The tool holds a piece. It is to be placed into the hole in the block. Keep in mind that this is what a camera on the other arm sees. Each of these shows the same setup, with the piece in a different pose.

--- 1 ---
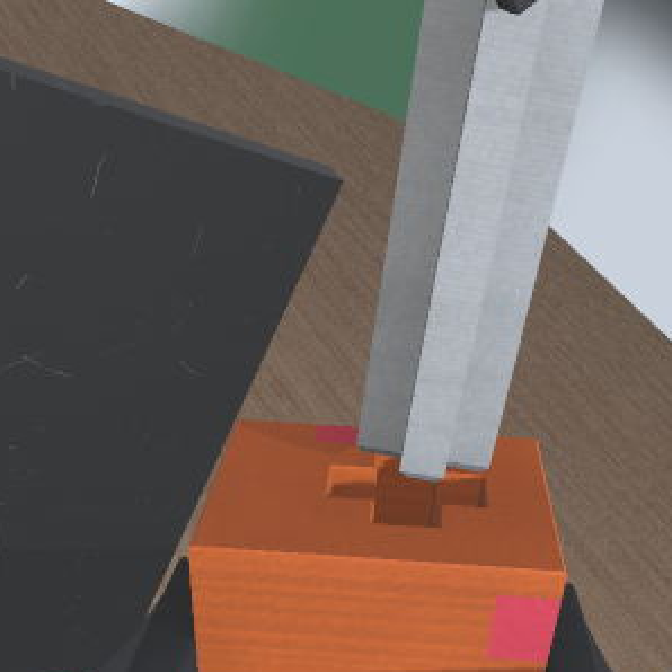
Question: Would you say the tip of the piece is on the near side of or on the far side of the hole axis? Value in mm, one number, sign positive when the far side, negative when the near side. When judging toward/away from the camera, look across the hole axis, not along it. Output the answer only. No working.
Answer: 4.3

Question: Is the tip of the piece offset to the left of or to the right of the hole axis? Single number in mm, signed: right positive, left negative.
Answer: 1.4

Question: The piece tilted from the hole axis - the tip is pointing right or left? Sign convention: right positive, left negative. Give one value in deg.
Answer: -5

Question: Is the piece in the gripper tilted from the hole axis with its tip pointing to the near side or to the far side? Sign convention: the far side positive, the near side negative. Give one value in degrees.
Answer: -5
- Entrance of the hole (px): [406, 485]
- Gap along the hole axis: 1.7 mm

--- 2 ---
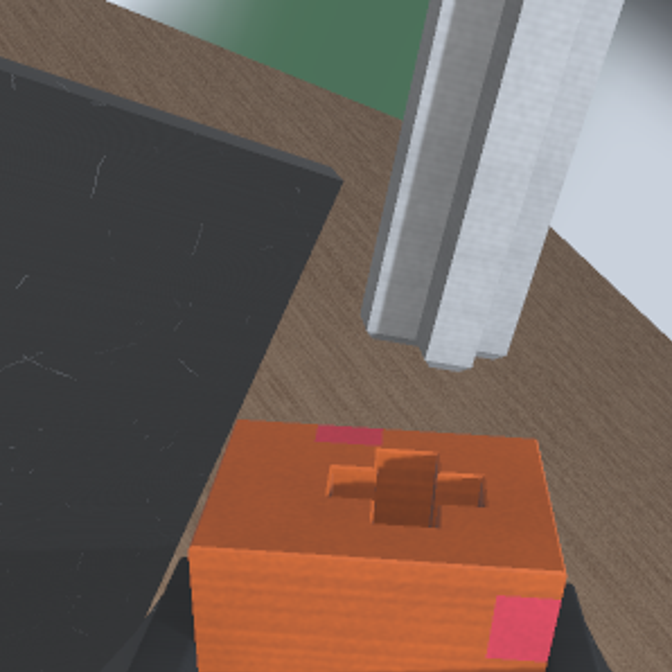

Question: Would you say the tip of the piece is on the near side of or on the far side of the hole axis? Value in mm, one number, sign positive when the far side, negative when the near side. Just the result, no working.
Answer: 3.6

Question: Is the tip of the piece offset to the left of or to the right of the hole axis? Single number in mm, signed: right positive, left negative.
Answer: 1.1

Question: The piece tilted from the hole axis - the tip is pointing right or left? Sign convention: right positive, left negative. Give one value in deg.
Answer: -10
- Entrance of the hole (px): [406, 485]
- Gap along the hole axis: 15.2 mm

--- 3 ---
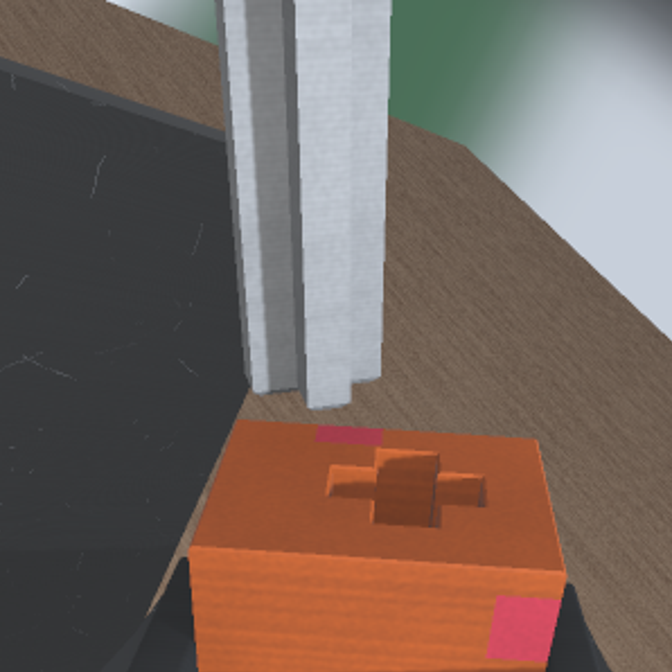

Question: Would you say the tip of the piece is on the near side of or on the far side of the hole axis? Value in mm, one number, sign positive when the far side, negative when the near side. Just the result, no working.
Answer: 12.0

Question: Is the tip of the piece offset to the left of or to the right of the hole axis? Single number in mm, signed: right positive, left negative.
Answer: -11.7

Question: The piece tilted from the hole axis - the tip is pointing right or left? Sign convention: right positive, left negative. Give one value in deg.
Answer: 2

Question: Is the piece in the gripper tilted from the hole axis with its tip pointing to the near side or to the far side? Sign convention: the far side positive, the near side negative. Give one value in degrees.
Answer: 5
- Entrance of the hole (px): [406, 485]
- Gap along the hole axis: 6.7 mm

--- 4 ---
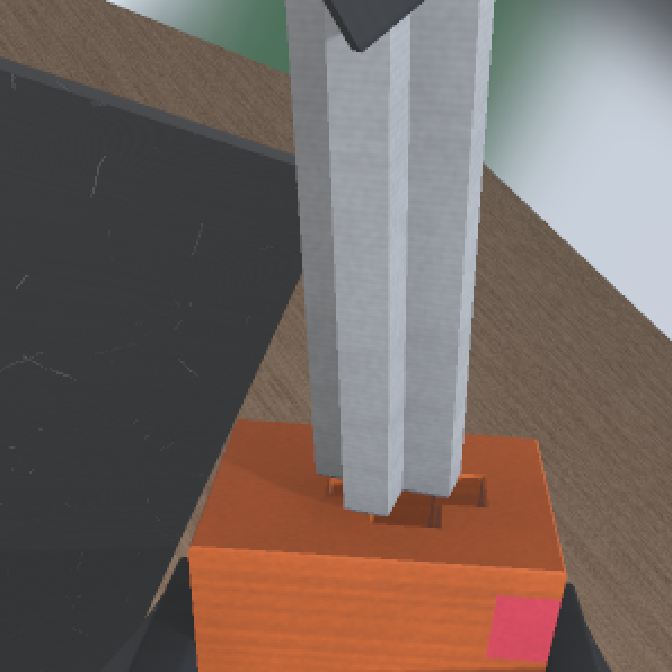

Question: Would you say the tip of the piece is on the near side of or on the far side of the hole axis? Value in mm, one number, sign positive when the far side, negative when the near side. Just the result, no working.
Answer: -1.6

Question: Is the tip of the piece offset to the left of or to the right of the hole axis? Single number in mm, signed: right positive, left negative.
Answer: -2.2

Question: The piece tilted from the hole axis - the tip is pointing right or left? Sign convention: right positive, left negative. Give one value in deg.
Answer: 3

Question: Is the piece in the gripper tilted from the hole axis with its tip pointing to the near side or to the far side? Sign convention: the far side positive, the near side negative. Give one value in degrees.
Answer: 7
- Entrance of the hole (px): [406, 485]
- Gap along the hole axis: 1.4 mm

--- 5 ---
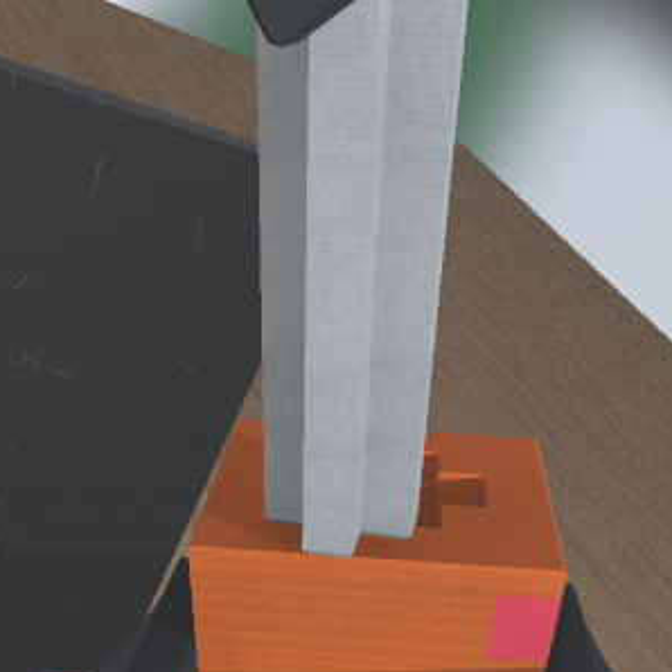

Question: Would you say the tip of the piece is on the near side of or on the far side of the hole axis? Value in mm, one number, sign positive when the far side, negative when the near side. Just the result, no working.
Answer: -10.4

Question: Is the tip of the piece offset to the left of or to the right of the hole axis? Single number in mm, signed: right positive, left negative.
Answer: -6.9

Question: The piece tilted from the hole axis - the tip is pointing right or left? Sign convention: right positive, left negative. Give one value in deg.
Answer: 0

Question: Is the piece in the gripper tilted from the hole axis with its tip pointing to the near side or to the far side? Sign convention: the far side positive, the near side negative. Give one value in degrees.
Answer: -2
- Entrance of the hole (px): [406, 485]
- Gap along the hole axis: 0.3 mm

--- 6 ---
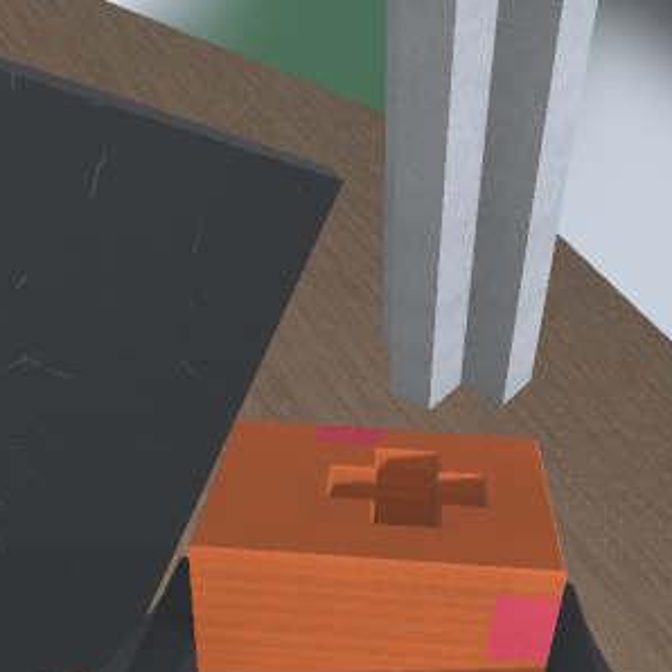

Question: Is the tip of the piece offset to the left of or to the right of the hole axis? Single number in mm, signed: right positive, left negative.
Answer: 3.9

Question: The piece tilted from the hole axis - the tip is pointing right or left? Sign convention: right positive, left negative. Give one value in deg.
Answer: 2

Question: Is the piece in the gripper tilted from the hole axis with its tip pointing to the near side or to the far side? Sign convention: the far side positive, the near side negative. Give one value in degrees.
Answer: 16
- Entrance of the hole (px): [406, 485]
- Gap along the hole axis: 13.9 mm

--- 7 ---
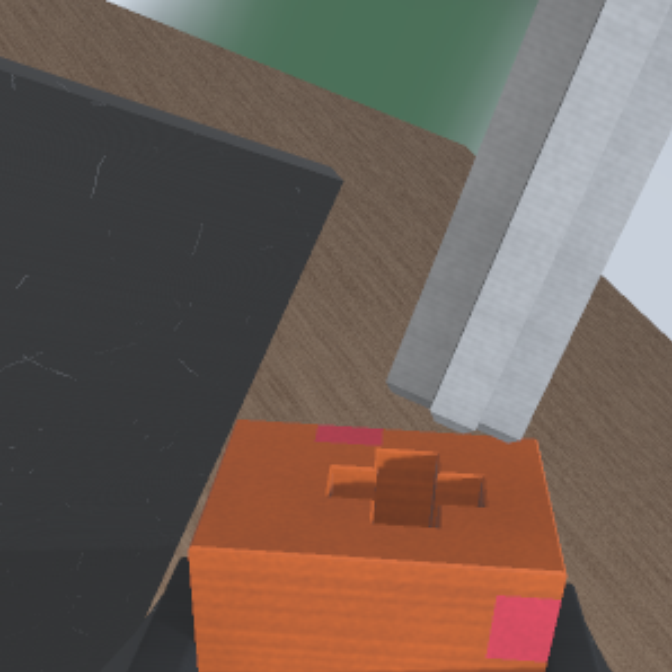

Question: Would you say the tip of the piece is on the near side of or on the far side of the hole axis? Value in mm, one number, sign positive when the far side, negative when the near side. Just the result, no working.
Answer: -0.6

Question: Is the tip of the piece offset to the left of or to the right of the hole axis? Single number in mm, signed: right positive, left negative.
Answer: 4.0

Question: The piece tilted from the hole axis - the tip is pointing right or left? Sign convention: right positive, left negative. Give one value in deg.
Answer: -18

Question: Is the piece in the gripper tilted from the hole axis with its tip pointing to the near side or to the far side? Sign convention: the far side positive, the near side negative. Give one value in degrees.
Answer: -12
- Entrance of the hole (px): [406, 485]
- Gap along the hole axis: 9.1 mm
